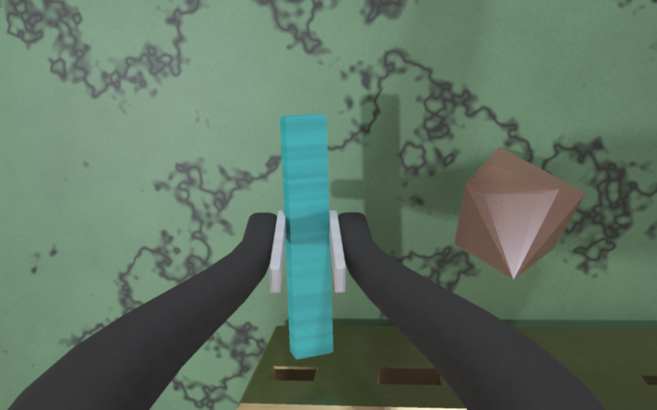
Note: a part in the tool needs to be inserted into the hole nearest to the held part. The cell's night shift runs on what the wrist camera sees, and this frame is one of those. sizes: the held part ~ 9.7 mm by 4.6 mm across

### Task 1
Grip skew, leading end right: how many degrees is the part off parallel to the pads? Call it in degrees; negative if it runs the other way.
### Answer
+2

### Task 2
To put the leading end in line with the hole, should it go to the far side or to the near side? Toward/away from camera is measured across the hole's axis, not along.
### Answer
Far side

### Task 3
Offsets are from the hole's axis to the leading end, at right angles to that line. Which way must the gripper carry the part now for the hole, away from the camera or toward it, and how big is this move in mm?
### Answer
Away from the camera, 3.5 mm.

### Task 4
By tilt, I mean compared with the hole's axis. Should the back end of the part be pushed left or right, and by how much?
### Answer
Left, 2°

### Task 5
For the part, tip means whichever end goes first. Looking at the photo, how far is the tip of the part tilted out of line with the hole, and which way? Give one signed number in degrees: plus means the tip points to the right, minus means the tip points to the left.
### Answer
-2°

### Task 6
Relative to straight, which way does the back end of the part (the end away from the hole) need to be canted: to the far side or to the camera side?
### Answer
Camera side

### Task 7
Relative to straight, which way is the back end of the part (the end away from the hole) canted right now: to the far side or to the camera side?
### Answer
Far side

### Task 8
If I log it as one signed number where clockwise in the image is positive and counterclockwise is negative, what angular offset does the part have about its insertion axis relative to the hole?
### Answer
-28°

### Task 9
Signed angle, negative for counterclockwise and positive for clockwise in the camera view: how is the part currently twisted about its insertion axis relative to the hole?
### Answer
-28°

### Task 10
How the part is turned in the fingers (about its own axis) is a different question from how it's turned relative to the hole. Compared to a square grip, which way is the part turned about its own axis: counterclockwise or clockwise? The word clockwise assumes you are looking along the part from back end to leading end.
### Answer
Counterclockwise
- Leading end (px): x=311, y=353
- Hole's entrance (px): x=293, y=373
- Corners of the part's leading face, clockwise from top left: x=293, y=353, x=325, y=347, x=330, y=353, x=297, y=359
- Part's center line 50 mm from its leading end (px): x=304, y=153
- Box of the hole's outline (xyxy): [269, 367, 316, 380]
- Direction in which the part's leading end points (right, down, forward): [0.03, 0.98, 0.21]
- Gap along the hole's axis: 7.1 mm
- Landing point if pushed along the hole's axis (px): x=313, y=378
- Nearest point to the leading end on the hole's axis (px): x=291, y=348
